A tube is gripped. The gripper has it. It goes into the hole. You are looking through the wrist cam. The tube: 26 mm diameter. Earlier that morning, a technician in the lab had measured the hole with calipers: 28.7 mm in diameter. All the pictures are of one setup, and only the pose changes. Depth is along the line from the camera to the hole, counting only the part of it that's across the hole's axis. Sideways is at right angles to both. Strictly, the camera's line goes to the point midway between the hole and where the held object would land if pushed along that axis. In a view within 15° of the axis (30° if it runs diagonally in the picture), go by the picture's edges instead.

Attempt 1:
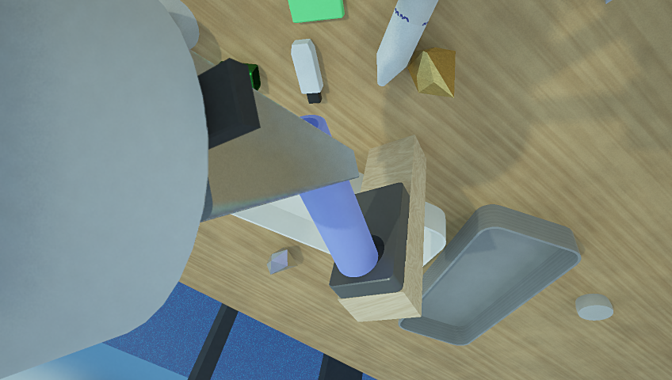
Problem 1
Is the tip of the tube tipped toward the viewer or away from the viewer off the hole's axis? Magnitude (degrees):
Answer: away, 7 deg

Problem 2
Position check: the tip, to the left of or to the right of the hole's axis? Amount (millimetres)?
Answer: left, 5.2 mm

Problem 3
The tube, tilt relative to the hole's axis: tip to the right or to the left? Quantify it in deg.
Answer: left, 9 deg

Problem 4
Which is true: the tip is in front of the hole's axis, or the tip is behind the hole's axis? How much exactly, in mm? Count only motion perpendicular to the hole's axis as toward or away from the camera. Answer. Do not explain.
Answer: in front, 4.0 mm
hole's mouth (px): (363, 252)

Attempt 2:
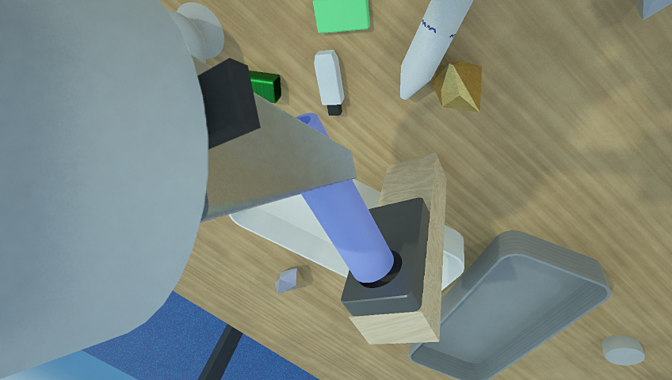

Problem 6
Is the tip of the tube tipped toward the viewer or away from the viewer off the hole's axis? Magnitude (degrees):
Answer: away, 1 deg

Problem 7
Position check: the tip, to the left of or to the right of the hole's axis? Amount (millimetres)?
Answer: left, 2.1 mm

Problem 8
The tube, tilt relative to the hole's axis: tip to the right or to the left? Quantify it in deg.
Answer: left, 2 deg

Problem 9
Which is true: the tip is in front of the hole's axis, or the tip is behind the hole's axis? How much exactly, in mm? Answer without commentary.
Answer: behind, 2.0 mm
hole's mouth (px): (379, 267)

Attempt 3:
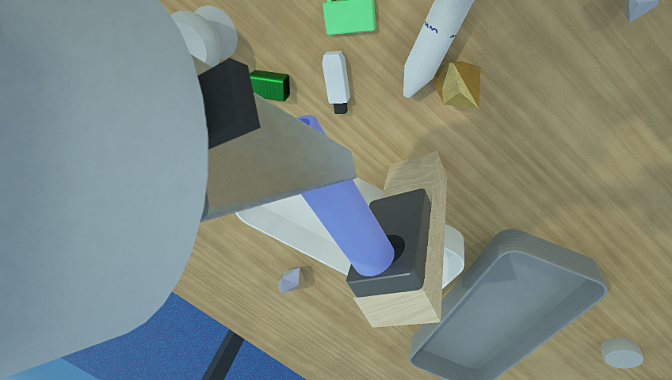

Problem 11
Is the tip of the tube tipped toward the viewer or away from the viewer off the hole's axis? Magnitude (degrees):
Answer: away, 8 deg

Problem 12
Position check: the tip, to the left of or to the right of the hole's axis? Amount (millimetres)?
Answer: left, 6.8 mm

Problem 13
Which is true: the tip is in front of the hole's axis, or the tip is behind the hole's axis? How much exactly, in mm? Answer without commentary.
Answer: in front, 4.2 mm
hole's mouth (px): (382, 251)

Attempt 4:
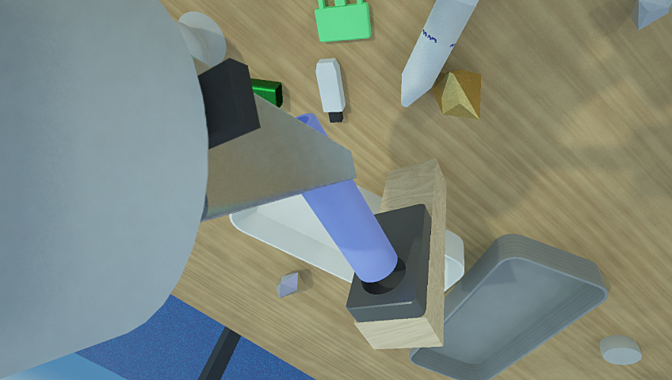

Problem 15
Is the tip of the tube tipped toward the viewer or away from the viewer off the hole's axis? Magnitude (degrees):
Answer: 0 deg

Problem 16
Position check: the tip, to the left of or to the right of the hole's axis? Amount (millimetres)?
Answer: 0.0 mm

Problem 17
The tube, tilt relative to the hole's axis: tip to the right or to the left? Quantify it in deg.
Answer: 0 deg

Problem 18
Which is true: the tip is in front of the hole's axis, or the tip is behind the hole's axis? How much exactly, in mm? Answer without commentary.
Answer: 0.0 mm
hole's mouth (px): (383, 274)
